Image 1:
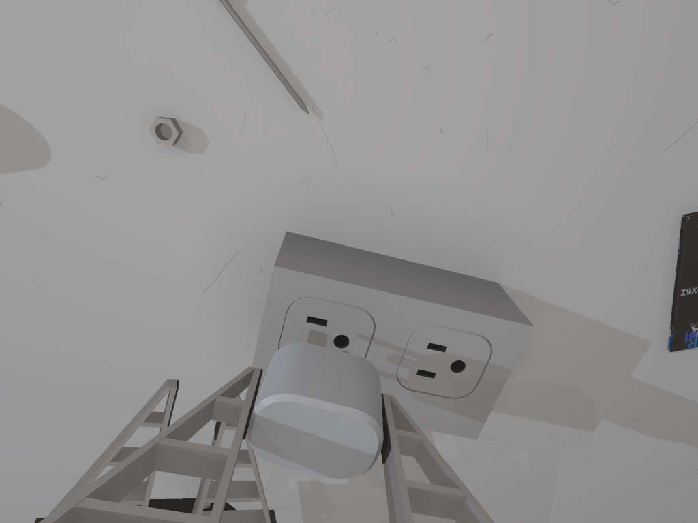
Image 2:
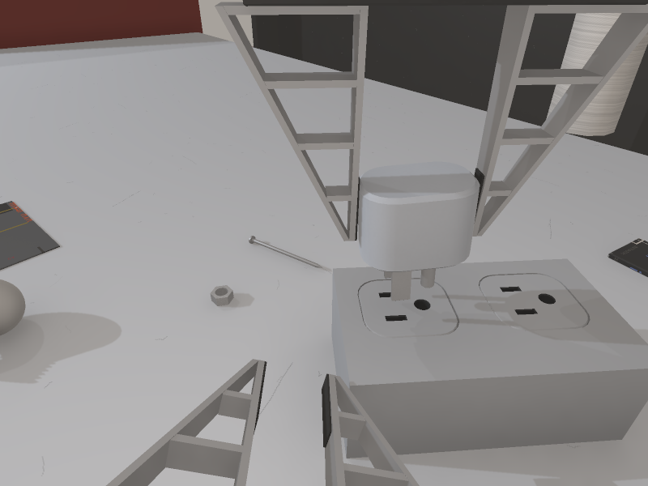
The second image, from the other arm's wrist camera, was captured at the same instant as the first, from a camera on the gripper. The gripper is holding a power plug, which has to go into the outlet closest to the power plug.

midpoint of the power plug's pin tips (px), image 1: (328, 351)
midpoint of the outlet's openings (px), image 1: (326, 338)
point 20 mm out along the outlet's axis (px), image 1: (325, 372)
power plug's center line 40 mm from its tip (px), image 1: (315, 436)
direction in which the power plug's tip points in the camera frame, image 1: [0.04, -0.37, 0.93]
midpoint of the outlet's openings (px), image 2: (406, 305)
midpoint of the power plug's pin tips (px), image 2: (410, 286)
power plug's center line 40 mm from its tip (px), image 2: (416, 183)
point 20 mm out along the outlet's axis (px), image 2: (412, 260)
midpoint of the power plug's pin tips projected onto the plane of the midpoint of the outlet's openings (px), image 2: (408, 304)
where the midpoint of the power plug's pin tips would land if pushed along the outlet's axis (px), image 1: (328, 338)

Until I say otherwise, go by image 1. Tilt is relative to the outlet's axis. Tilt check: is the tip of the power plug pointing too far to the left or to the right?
right

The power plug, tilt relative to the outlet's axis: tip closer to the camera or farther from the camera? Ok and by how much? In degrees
farther, 1 degree

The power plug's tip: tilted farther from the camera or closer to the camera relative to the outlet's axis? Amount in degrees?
farther, 1 degree

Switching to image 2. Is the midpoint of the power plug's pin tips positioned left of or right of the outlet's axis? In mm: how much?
right, 0.6 mm

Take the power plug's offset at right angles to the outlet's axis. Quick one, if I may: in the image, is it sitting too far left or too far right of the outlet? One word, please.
right
